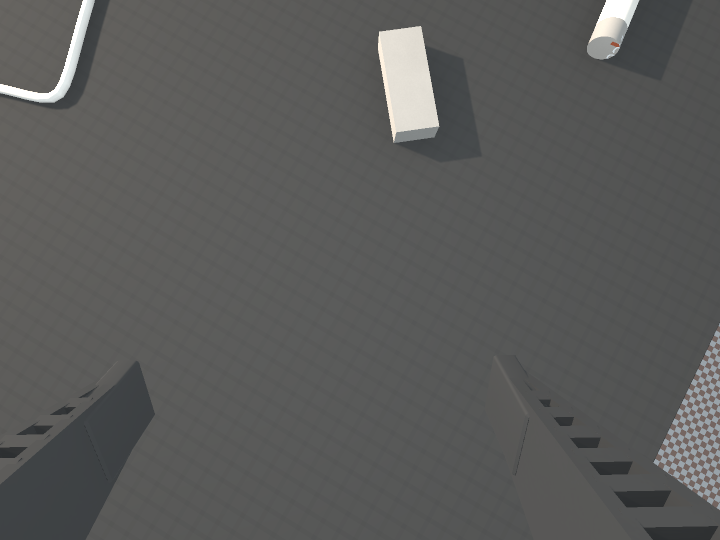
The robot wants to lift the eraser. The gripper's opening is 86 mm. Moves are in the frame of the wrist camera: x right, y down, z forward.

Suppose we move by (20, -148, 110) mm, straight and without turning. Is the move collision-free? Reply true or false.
true
